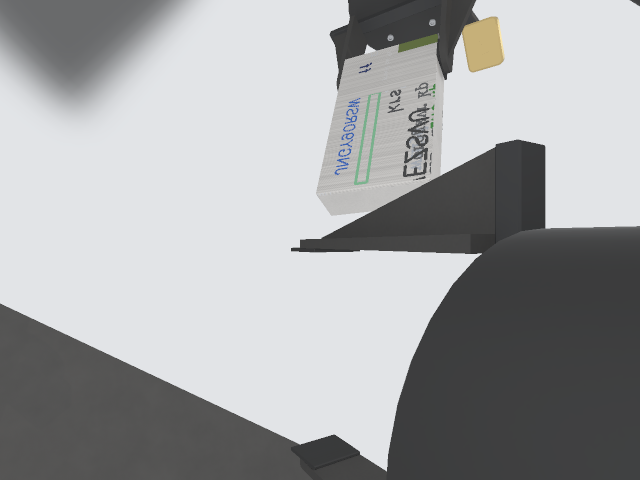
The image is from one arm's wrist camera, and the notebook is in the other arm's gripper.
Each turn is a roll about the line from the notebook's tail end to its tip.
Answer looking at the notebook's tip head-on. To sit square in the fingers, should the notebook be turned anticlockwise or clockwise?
anticlockwise
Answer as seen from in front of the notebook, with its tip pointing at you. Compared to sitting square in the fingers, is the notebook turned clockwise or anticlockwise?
clockwise
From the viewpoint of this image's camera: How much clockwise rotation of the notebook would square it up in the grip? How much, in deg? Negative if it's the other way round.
-4
